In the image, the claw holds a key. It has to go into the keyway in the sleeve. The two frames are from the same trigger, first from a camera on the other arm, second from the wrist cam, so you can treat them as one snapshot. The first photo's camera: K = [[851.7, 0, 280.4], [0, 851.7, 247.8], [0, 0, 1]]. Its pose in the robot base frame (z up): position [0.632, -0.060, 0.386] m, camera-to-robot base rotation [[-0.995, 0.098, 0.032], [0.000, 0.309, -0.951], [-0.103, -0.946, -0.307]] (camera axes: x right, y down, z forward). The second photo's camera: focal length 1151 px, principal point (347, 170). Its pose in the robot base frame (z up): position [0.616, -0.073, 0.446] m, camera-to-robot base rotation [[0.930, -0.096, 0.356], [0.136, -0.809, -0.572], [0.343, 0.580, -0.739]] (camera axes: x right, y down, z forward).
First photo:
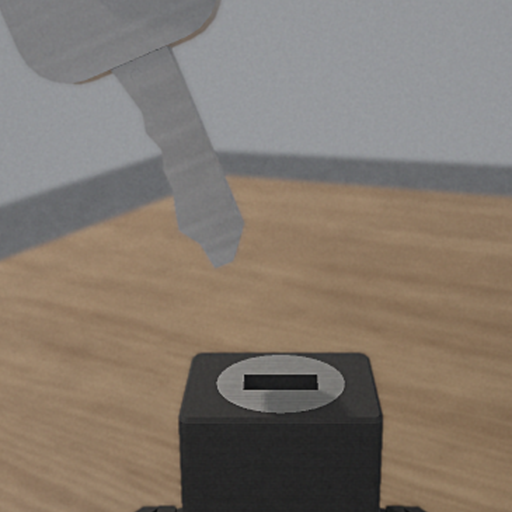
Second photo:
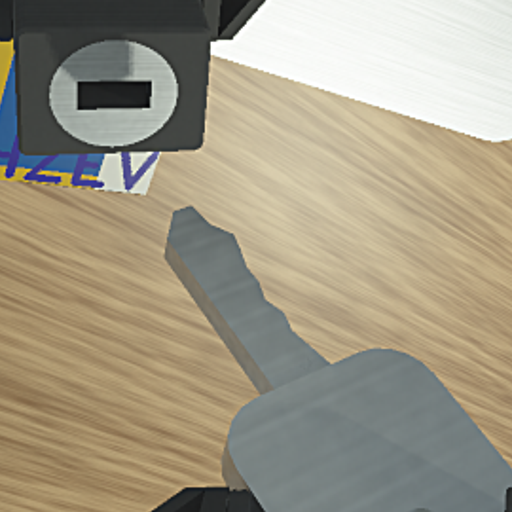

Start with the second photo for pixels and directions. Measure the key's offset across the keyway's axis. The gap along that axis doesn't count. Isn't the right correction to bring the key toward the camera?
Yes
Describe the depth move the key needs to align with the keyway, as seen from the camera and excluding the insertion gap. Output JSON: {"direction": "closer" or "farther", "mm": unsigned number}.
{"direction": "closer", "mm": 9.5}
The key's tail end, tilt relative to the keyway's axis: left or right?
Right
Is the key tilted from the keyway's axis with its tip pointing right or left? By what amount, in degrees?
Left, 20.1 degrees
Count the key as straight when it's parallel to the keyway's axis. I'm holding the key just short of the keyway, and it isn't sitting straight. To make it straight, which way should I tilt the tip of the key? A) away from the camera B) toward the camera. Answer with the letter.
A
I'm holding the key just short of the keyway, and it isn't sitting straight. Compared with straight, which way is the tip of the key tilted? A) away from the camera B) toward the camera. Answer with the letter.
B
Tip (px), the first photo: (225, 262)
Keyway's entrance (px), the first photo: (280, 382)
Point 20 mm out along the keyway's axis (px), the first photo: (280, 187)
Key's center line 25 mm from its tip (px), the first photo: (131, 40)
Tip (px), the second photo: (180, 217)
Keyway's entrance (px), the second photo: (114, 94)
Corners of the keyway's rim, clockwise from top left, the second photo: (76, 81), (151, 80), (150, 108), (76, 109)
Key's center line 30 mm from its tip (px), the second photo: (348, 447)
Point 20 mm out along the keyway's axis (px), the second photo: (134, 217)
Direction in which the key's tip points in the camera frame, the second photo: [-0.57, -0.65, 0.51]
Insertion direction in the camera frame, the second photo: [-0.24, -0.59, 0.77]
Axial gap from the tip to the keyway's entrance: 9.7 mm
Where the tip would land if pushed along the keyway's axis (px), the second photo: (168, 161)
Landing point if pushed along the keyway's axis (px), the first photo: (227, 346)
